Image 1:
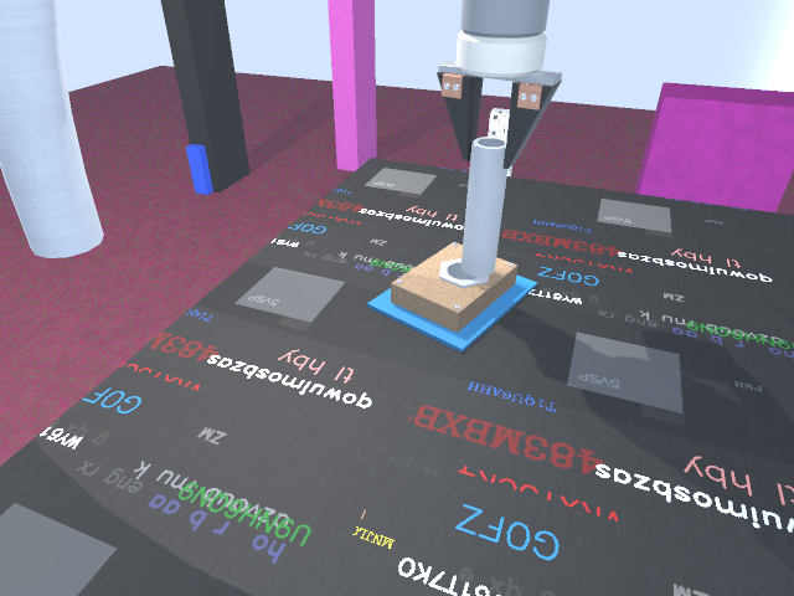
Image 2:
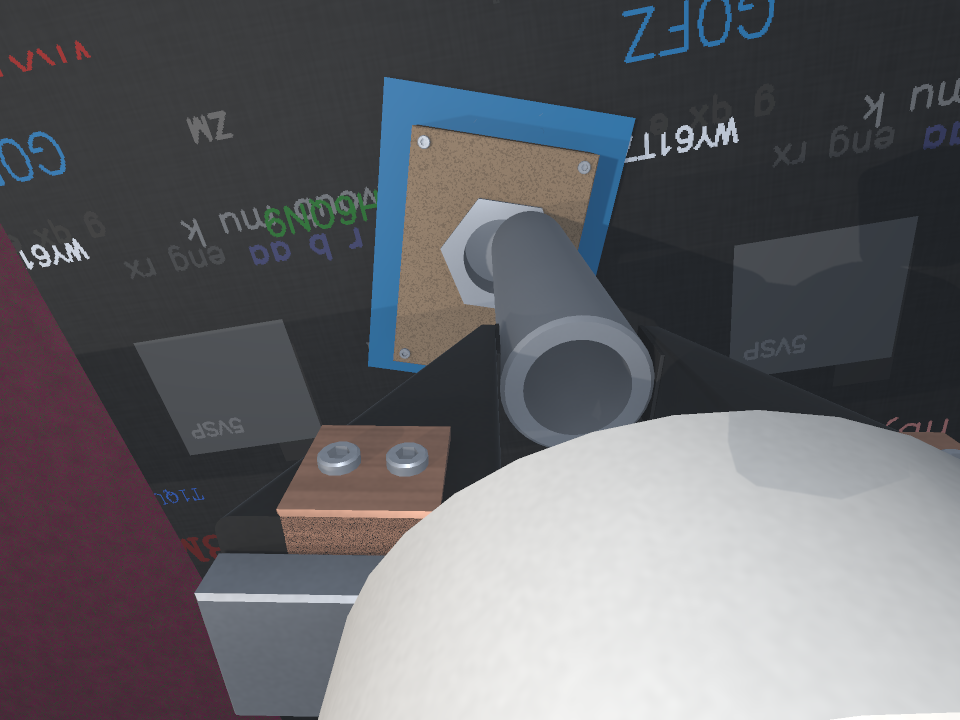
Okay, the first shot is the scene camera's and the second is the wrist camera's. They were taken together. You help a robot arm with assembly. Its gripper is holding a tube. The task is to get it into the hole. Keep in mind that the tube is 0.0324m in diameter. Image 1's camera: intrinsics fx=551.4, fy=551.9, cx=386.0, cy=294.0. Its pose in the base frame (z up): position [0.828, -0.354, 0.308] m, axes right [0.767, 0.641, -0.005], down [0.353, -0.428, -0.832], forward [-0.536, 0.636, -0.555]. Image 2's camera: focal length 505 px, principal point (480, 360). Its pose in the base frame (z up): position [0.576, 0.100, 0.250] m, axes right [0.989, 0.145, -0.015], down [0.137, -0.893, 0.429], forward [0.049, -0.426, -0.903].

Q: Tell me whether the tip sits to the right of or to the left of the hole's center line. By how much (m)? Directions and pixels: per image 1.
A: Right, 0.0127 m
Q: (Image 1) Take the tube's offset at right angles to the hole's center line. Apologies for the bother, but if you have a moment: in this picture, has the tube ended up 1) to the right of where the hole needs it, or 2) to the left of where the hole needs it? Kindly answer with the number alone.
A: 1
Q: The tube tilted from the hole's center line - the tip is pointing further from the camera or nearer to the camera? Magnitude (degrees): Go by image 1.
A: 0°
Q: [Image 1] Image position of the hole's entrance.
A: (464, 271)
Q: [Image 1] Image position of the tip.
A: (477, 267)
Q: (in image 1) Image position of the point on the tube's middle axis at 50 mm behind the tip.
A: (482, 221)
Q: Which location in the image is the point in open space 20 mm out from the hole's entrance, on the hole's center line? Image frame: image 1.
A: (465, 253)
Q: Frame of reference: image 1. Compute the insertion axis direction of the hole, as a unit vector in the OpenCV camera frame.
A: [0.01, 0.83, 0.55]
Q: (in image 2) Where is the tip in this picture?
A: (529, 249)
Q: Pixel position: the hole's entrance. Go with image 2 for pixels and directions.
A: (501, 258)
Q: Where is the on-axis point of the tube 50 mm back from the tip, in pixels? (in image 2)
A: (541, 284)
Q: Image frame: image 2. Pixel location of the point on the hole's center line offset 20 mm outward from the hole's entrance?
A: (502, 270)
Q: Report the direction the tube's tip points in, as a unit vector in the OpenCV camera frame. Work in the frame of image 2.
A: [0.01, -0.43, 0.90]
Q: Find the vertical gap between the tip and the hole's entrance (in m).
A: 0.0047 m
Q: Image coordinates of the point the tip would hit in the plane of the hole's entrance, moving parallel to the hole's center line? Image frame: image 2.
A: (528, 247)
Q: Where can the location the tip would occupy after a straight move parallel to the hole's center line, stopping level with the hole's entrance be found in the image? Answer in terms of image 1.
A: (477, 271)
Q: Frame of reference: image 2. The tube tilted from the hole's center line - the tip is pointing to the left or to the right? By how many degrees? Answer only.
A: Left, 1°
